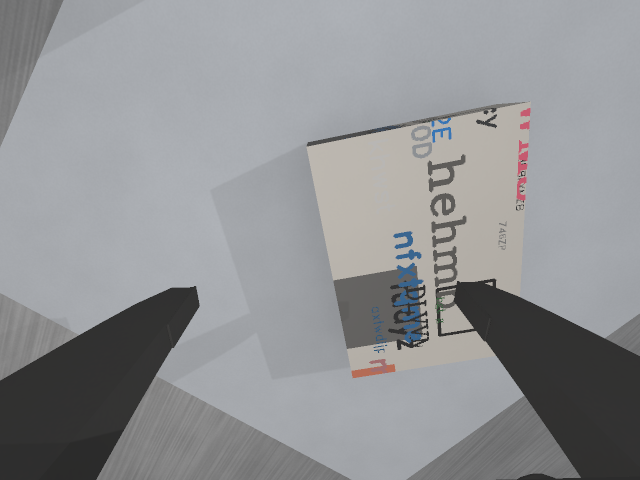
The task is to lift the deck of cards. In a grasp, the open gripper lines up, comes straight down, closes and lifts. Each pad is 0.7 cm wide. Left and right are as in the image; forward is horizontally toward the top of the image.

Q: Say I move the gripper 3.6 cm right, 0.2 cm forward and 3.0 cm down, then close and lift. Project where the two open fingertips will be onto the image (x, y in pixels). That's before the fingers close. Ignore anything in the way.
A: (314, 252) and (514, 248)

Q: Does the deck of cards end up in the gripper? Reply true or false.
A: true
